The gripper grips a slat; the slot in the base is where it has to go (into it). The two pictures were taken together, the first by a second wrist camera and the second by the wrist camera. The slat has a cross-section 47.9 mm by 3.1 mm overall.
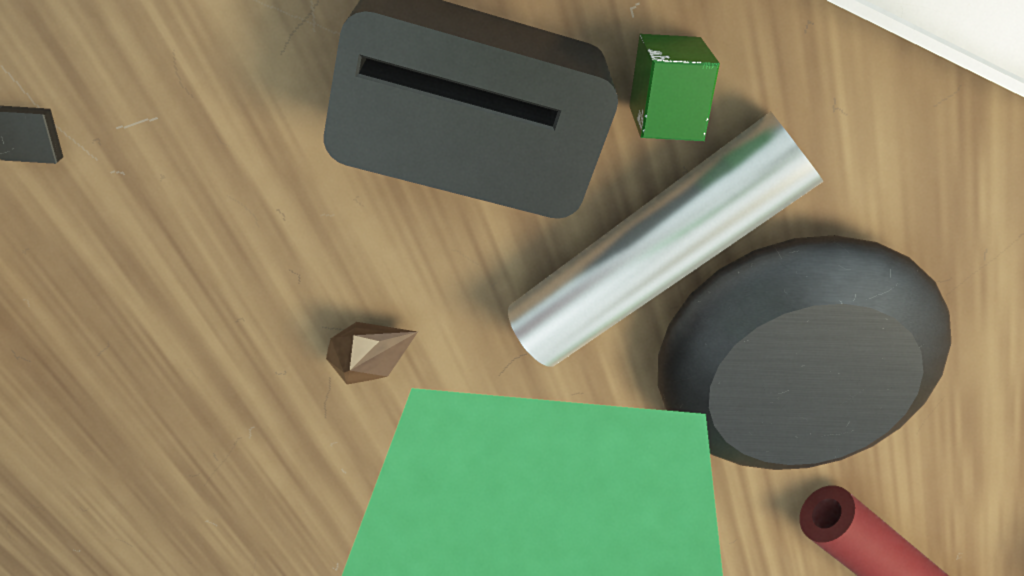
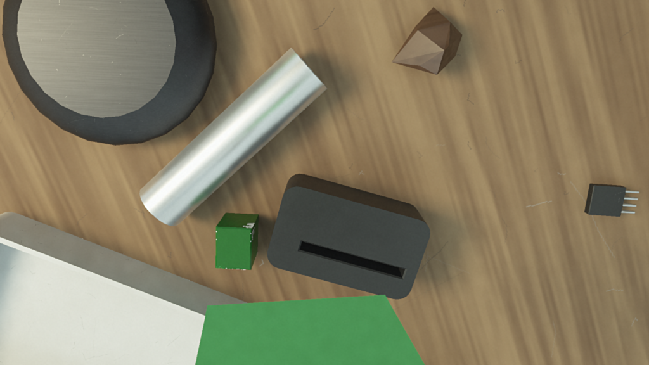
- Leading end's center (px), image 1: [555, 407]
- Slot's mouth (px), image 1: [459, 93]
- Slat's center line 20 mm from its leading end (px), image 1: [543, 500]
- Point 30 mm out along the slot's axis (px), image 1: [451, 141]
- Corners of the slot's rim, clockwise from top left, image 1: [361, 57], [558, 112], [552, 127], [358, 74]
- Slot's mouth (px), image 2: [352, 260]
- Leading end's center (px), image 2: [298, 304]
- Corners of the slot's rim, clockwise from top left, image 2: [301, 241], [405, 269], [402, 278], [299, 250]
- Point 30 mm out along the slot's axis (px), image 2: [356, 288]
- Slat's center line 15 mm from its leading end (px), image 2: [303, 333]
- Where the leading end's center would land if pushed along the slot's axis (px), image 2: [308, 213]
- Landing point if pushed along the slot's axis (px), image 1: [539, 176]
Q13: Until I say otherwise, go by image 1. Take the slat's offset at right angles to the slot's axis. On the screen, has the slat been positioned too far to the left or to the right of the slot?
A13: It has been positioned too far to the right.
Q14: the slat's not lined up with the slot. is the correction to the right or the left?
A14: to the left
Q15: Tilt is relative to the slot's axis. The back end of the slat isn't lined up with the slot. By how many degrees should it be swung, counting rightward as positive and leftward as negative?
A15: +8°
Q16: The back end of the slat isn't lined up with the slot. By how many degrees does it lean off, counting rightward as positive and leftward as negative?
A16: -8°
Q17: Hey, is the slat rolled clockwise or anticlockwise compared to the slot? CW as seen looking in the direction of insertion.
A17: Anticlockwise
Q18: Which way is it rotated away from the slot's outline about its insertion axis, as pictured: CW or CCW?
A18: CCW
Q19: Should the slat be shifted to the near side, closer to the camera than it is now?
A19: Yes
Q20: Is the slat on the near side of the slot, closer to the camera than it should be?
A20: No
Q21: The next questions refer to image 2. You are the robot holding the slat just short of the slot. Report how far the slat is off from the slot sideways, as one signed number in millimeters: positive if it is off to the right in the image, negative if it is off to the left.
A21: -19 mm
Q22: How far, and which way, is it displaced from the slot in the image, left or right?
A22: 19 mm left
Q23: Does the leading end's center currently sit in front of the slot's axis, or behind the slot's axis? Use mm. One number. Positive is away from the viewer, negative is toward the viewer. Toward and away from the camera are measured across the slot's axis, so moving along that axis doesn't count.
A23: -23
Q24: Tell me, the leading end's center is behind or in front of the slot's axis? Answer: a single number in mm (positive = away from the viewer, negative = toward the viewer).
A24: -23
